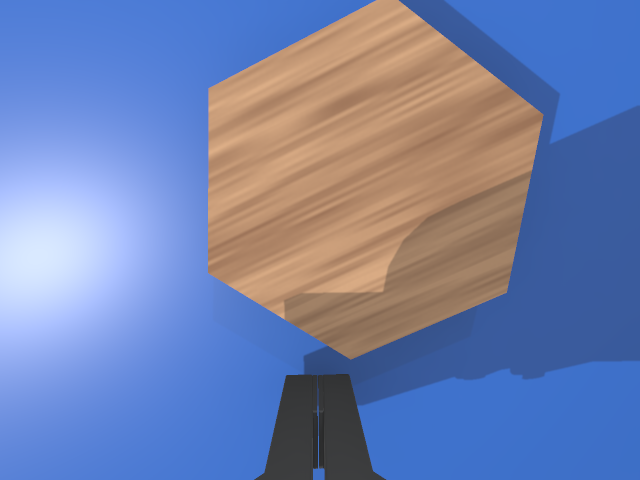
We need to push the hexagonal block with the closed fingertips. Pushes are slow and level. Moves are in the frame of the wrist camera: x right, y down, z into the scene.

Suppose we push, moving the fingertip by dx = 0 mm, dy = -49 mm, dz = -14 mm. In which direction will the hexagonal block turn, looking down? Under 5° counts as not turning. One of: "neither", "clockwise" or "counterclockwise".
clockwise
